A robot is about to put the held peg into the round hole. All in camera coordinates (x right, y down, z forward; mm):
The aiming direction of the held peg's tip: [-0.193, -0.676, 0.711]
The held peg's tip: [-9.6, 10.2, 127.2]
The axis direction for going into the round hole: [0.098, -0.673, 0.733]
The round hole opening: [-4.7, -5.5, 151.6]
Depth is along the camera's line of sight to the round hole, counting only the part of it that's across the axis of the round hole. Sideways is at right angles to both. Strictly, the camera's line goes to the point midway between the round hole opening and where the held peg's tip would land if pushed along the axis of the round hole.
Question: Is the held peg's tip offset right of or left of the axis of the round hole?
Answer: left
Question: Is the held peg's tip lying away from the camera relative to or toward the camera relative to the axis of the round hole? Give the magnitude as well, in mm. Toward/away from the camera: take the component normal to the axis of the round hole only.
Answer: toward, 4.5 mm
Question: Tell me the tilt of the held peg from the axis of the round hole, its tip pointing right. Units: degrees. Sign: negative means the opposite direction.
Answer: -17
